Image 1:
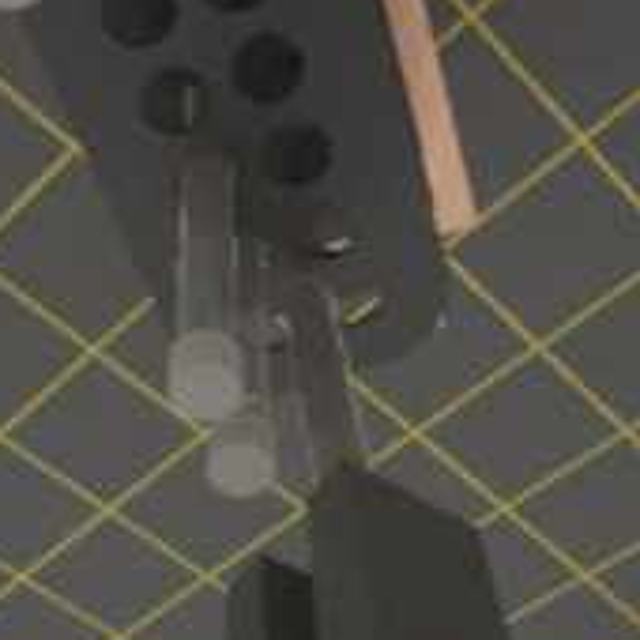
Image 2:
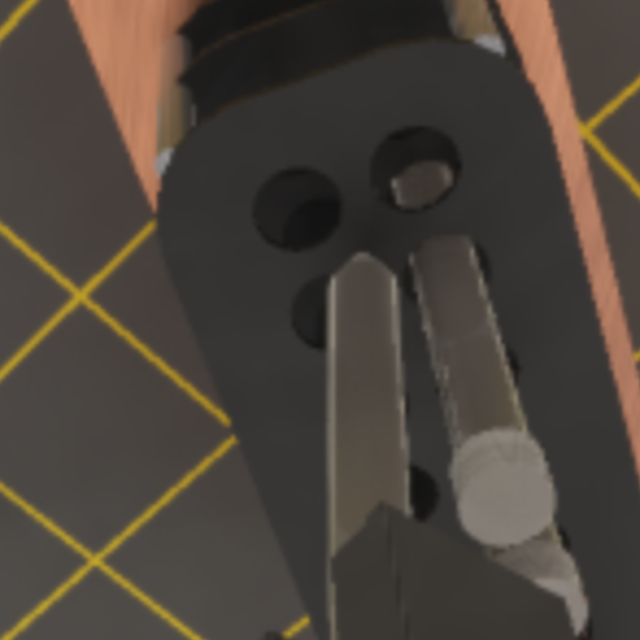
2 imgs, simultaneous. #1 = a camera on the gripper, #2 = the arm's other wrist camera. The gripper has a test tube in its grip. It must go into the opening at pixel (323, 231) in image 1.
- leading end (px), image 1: (302, 280)
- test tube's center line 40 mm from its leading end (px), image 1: (331, 417)
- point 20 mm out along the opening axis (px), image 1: (330, 300)
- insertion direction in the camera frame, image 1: [0.02, -0.72, 0.69]
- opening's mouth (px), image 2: (333, 312)
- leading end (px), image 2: (362, 259)
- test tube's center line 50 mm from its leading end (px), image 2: (369, 489)
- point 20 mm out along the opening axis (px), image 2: (344, 388)
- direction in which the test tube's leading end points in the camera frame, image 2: [0.07, -0.65, 0.76]
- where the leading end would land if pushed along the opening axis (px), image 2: (361, 253)
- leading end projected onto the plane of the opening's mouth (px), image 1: (302, 273)

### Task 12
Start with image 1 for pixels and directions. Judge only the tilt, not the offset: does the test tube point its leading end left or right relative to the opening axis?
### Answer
left

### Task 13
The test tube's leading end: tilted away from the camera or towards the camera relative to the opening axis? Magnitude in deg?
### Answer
away, 3 degrees

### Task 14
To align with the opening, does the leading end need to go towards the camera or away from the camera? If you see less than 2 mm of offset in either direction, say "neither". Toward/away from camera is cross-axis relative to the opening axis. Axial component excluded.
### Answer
towards
